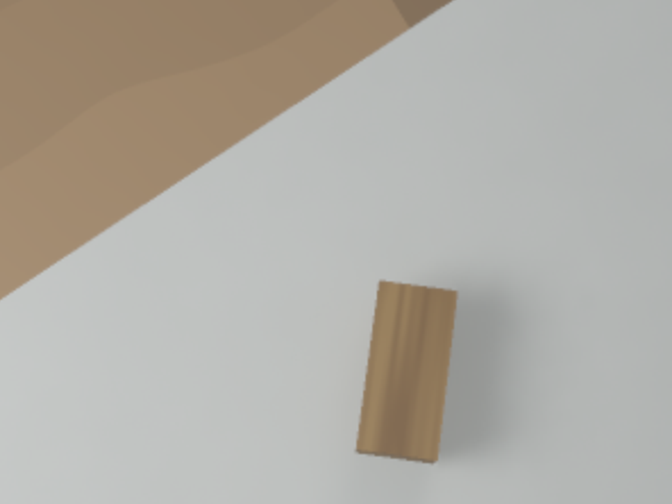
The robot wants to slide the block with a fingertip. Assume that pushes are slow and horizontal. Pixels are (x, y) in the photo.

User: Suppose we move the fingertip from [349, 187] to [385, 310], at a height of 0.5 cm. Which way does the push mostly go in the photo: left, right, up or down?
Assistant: down

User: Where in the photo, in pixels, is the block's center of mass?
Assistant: [406, 373]

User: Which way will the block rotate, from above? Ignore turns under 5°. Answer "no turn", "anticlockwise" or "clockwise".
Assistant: no turn
